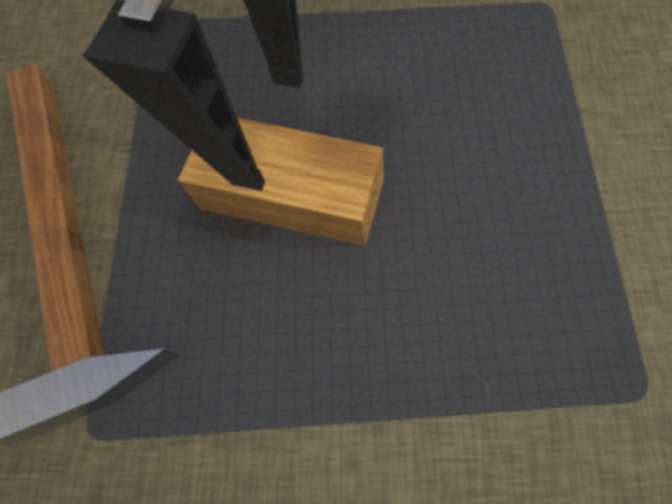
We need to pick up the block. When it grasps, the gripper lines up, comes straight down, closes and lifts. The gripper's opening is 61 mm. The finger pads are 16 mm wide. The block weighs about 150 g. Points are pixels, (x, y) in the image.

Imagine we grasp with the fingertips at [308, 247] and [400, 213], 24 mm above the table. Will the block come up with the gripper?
No.
